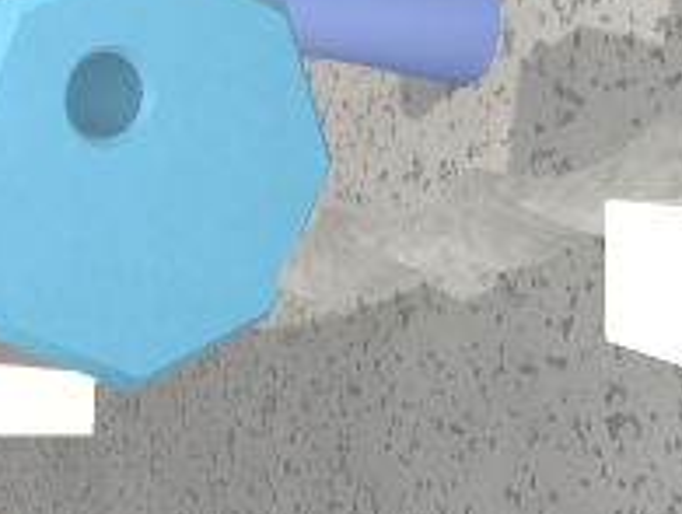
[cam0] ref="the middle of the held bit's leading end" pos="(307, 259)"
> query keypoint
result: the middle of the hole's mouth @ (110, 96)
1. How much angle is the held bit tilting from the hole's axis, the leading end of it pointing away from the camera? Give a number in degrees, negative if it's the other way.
+15

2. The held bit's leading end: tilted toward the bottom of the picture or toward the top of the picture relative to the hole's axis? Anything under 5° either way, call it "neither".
Down
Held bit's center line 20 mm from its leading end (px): (498, 216)
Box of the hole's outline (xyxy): [71, 53, 147, 139]
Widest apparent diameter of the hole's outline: 87 px
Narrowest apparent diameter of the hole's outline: 75 px
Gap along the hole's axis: 24.2 mm
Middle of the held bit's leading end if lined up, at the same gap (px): (319, 132)
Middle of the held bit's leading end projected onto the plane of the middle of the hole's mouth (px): (100, 200)
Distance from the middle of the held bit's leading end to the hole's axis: 8.6 mm
